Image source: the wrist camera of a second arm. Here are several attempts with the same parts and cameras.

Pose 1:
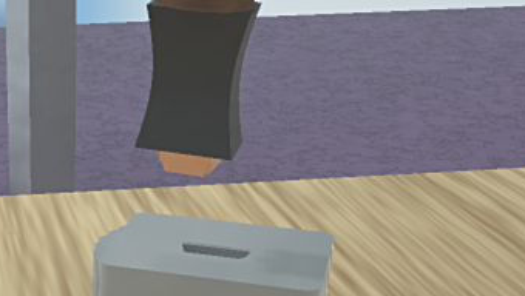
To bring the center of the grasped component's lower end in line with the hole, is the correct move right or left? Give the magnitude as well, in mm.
7.7 mm right

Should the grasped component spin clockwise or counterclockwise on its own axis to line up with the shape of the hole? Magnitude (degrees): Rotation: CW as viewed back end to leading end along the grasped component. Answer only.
0 degrees

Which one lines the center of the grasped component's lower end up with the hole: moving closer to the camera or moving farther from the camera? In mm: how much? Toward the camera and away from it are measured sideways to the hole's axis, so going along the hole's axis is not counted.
3.0 mm farther

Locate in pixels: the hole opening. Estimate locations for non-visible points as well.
[214, 250]

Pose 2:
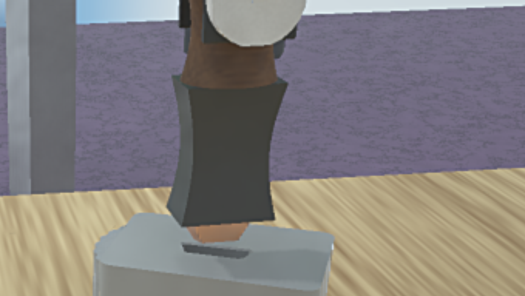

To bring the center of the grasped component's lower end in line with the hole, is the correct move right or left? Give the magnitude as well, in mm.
0.5 mm left

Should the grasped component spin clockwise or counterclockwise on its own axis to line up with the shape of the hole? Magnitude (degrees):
28 degrees clockwise

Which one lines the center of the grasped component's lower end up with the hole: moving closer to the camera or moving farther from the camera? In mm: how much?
4.7 mm farther

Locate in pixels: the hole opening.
[214, 250]

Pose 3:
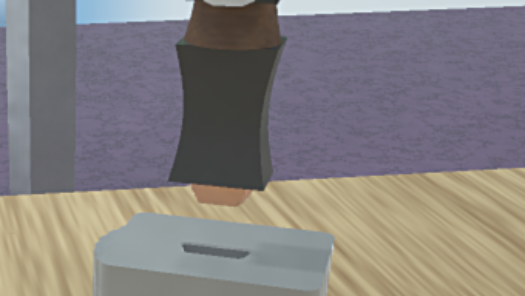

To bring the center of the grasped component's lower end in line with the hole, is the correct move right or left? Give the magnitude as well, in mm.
0.0 mm

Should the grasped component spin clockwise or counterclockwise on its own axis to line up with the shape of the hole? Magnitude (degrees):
0 degrees

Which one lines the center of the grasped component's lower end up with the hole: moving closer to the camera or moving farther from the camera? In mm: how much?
0.0 mm

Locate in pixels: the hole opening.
[214, 250]

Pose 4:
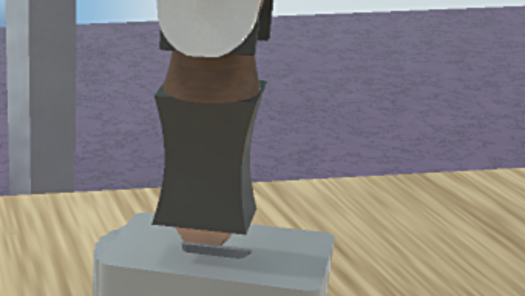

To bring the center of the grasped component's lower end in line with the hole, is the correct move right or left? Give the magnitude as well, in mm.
2.8 mm right

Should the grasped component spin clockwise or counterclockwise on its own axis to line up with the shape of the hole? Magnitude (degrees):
0 degrees

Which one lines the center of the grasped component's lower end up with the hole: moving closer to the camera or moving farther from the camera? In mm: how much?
2.2 mm farther

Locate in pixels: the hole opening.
[214, 250]

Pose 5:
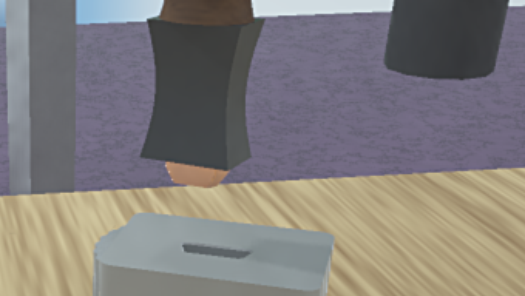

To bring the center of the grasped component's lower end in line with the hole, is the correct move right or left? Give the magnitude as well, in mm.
6.0 mm right

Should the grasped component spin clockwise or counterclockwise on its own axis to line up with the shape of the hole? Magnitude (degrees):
12 degrees counterclockwise

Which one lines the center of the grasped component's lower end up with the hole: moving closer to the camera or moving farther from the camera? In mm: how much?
1.0 mm closer

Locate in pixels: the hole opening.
[214, 250]

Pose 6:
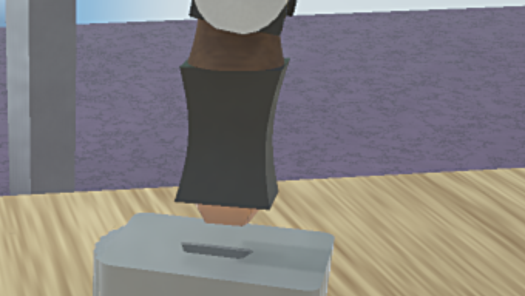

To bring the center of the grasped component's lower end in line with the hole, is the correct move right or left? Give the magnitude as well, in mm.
1.8 mm left

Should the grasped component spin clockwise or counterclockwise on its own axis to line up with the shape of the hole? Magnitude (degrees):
0 degrees

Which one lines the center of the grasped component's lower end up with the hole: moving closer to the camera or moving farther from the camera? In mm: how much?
0.1 mm farther

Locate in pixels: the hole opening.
[214, 250]

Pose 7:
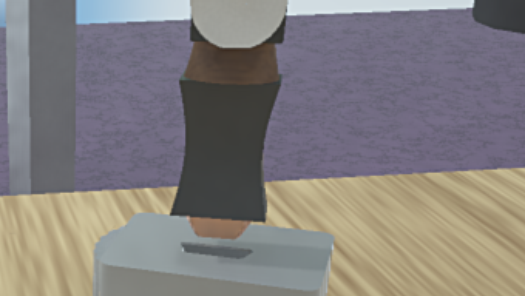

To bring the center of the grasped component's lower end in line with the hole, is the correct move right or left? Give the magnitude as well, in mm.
0.2 mm left

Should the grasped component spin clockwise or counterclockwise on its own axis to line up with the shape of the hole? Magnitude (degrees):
7 degrees clockwise

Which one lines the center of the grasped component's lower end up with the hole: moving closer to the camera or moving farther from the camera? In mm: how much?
0.2 mm farther

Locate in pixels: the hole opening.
[214, 250]

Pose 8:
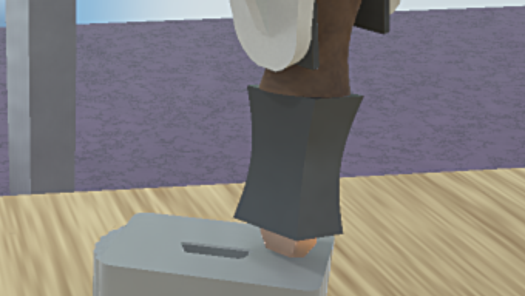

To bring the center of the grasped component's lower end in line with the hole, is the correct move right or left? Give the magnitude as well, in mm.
15.3 mm left

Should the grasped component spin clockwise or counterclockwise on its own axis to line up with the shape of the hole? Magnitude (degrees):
41 degrees counterclockwise

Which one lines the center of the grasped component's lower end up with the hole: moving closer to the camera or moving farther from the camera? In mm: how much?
1.7 mm farther

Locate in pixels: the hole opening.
[214, 250]
